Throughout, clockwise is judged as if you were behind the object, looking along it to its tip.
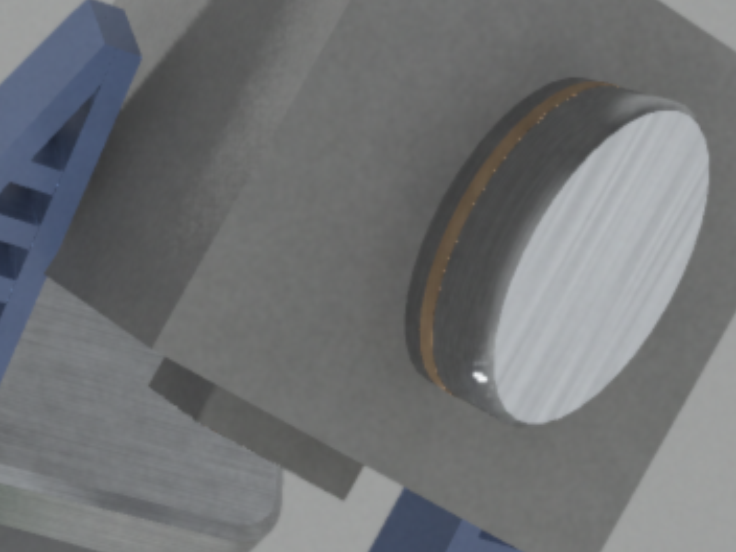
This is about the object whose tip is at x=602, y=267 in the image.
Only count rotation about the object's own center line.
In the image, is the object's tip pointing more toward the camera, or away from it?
Toward

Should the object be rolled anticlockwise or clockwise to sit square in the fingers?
Clockwise
